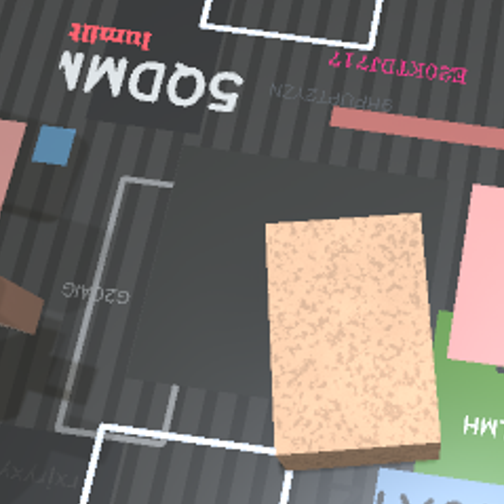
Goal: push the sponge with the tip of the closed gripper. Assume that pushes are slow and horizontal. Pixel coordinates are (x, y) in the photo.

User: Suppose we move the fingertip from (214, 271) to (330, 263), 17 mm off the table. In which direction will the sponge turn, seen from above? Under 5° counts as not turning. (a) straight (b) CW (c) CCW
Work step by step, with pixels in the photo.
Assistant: In the photo, it goes mostly right.
The center of mass is at (353, 343).
The push's line passes above the center of mass.
Pushing right, above the center of mass, turns it clockwise.
Answer: b
